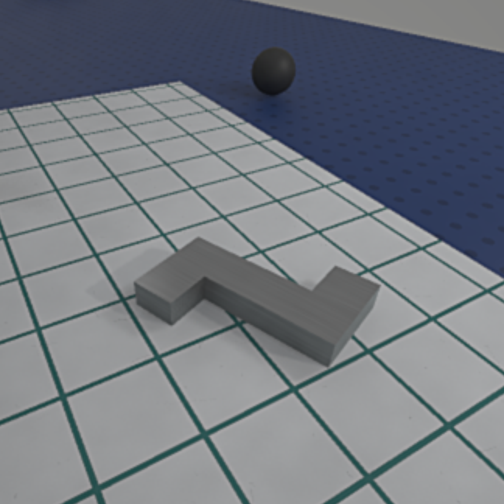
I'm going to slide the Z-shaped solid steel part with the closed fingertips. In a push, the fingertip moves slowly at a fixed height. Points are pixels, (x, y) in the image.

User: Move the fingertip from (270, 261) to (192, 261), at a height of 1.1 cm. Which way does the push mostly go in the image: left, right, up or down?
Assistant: left

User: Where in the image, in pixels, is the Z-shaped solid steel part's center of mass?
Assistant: (255, 294)

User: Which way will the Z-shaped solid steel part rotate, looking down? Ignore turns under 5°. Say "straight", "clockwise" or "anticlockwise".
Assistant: anticlockwise
